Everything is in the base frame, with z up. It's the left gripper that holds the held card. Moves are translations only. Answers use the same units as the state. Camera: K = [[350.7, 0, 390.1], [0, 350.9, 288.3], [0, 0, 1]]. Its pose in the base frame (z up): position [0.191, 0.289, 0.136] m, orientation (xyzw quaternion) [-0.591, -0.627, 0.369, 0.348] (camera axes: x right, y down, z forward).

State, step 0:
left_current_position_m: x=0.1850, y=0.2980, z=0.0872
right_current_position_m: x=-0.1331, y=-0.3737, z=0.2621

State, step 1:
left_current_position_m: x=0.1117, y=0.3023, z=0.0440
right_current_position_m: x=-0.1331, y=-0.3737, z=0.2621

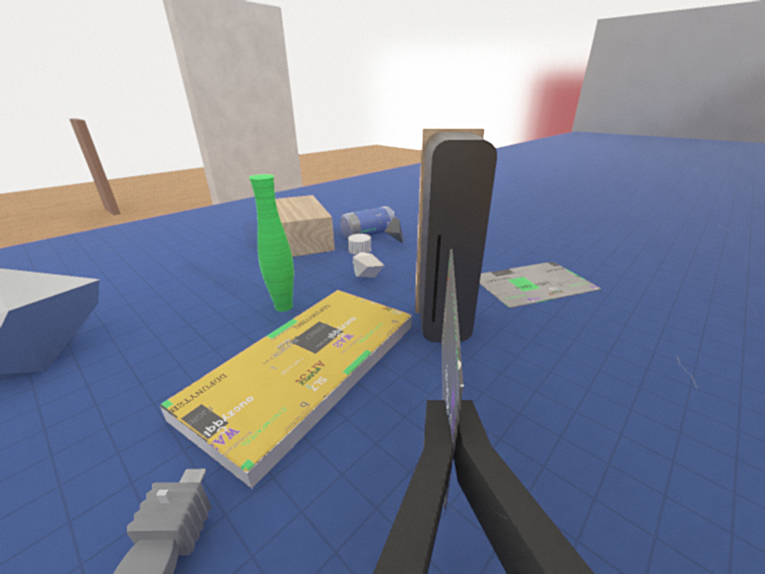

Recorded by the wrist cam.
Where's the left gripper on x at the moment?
0.1117 m
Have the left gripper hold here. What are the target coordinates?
x=0.1117, y=0.3023, z=0.0440
